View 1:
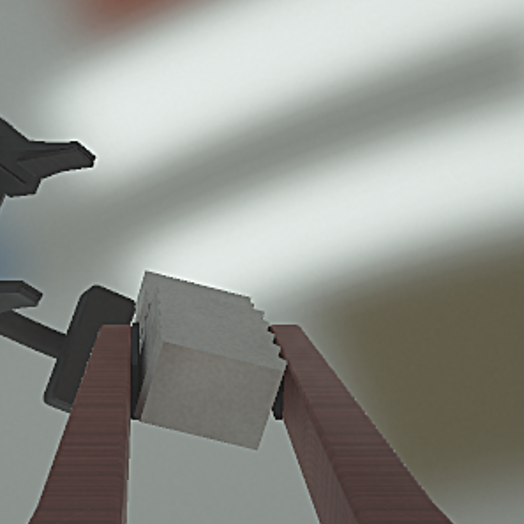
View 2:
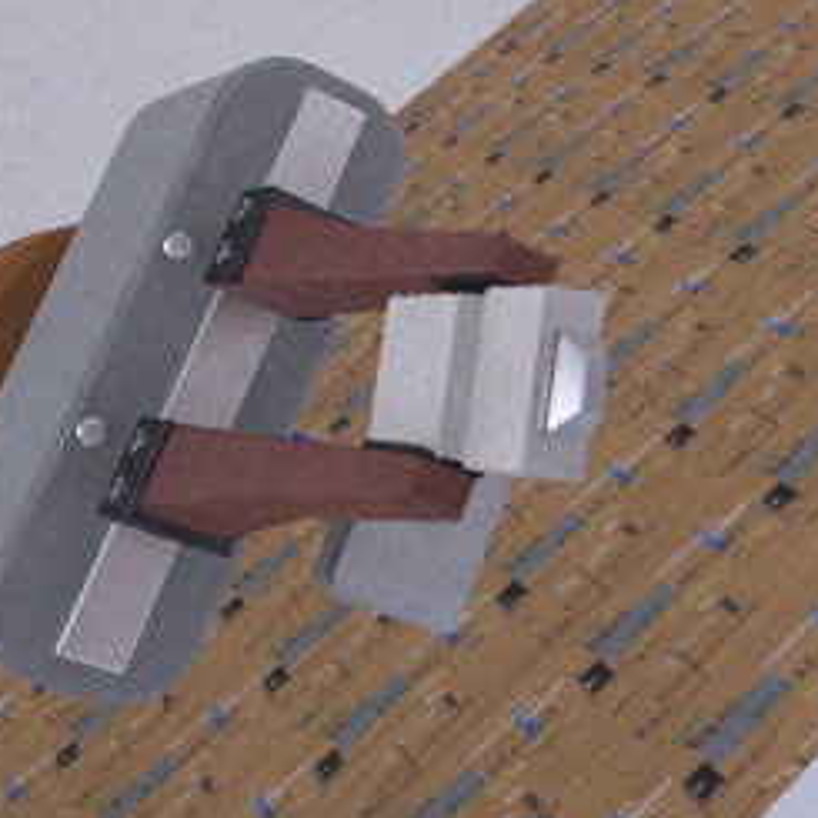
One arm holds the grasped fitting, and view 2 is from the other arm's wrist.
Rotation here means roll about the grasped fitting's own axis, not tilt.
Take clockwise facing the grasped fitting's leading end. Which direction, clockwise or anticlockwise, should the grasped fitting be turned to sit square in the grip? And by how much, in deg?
clockwise, 15 deg

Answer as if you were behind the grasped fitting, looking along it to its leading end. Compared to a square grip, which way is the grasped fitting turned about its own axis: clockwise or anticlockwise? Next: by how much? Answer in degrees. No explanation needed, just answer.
clockwise, 15 deg

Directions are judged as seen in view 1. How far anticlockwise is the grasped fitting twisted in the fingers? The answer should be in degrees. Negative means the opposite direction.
-15
